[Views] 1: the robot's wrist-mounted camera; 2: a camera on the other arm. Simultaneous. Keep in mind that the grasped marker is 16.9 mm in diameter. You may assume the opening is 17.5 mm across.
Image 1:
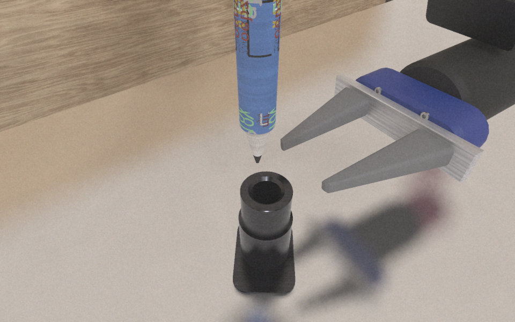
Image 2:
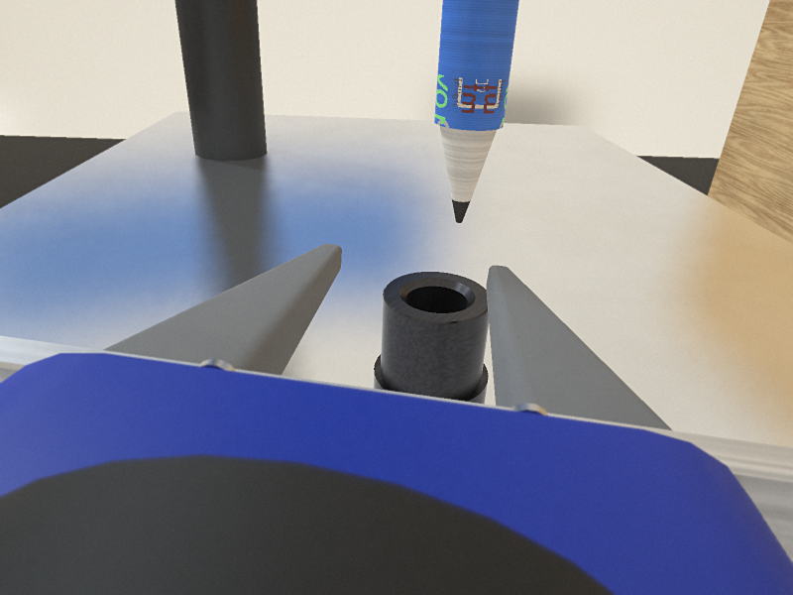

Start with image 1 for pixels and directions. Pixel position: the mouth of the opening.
[266, 189]
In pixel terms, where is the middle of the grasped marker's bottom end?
[257, 162]
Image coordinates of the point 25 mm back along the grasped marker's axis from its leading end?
[257, 124]
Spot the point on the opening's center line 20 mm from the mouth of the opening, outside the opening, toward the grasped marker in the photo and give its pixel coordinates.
[267, 165]
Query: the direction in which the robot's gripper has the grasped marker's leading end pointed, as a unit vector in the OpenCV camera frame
[0.00, 0.72, 0.69]
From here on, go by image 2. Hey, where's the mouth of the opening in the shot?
[437, 294]
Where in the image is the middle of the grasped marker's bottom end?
[459, 222]
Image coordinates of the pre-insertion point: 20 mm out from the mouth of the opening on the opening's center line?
[442, 227]
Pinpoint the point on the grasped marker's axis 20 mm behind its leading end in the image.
[466, 146]
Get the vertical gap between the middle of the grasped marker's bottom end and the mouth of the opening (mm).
21
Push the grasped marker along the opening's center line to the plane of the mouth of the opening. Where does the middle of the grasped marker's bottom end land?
[452, 289]
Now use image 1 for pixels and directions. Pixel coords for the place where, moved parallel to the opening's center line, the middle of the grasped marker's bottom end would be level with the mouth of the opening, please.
[257, 187]
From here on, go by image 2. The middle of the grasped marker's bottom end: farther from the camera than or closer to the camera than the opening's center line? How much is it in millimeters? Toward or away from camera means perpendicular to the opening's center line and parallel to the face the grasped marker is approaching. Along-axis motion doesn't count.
4 mm farther
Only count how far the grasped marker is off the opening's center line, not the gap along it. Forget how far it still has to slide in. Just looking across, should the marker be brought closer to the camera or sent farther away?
closer
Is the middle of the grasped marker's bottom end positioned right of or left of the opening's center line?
right
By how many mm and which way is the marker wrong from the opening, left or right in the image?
4 mm right
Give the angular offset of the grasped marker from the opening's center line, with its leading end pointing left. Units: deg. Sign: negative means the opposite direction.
0
